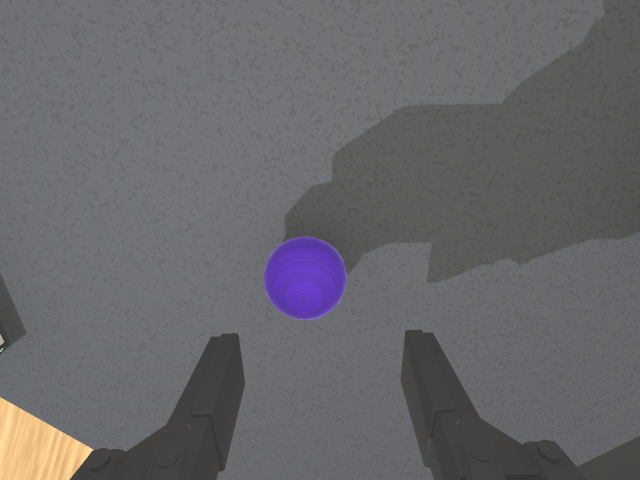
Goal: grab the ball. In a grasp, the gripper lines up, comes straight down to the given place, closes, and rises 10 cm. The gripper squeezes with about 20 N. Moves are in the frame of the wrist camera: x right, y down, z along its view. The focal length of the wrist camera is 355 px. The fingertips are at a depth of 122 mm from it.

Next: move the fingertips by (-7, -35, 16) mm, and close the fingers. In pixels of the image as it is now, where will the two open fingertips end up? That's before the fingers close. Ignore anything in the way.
(232, 254) and (374, 252)

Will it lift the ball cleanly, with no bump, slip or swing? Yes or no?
Yes

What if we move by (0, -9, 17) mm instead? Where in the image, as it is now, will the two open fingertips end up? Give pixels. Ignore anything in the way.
(251, 321) and (392, 319)

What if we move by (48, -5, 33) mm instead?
(370, 322) and (496, 319)

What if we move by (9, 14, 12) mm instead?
(271, 384) and (417, 381)

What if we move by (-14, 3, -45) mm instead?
(131, 443) and (386, 438)

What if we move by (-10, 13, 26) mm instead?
(232, 368) and (364, 366)

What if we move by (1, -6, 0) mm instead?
(245, 342) and (406, 339)

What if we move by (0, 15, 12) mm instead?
(249, 389) and (395, 386)
